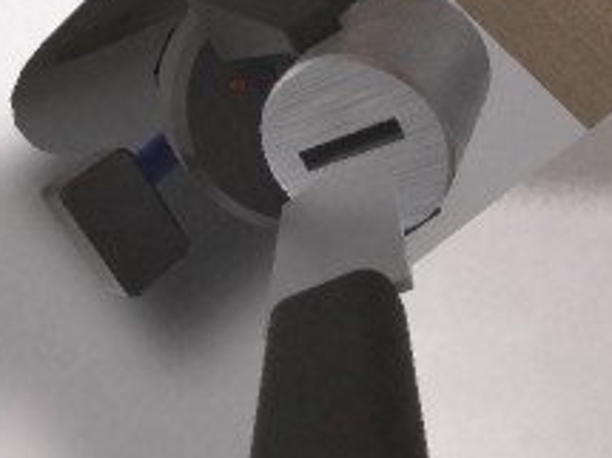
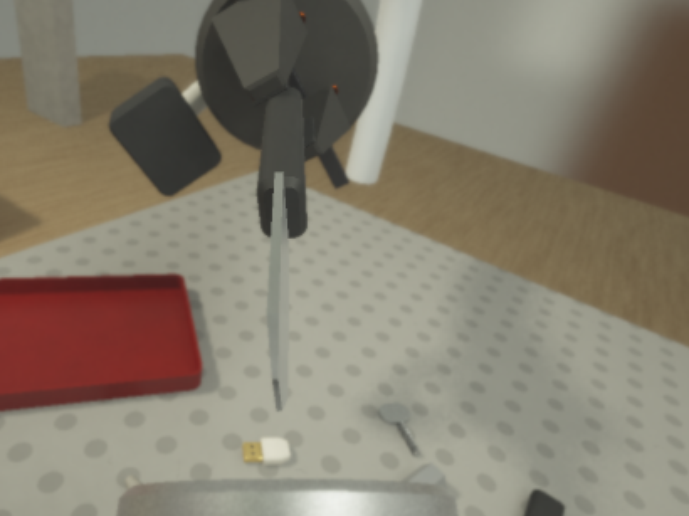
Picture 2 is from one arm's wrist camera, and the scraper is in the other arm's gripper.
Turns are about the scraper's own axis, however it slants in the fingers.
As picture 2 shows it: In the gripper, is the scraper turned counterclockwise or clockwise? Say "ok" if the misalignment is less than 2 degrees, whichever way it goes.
clockwise
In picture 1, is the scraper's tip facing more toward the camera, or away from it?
away
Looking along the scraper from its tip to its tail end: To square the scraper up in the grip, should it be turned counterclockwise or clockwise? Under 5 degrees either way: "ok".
counterclockwise
